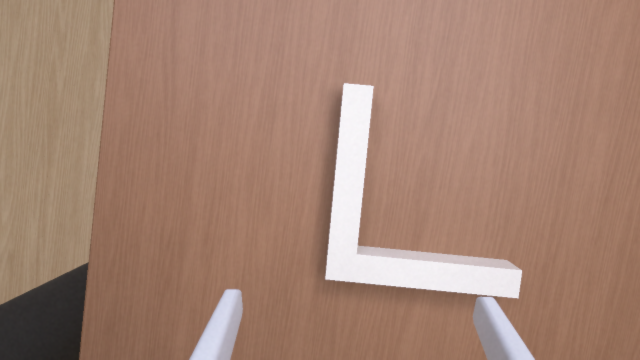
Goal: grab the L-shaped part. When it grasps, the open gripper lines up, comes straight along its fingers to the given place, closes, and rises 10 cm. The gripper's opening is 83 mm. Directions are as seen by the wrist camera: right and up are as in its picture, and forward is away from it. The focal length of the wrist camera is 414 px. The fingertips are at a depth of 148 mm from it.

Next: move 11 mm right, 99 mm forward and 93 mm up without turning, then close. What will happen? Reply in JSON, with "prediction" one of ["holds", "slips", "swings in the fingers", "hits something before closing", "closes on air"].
{"prediction": "closes on air"}

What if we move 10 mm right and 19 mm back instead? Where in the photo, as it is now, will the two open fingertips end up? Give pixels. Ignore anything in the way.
(262, 318) and (529, 326)
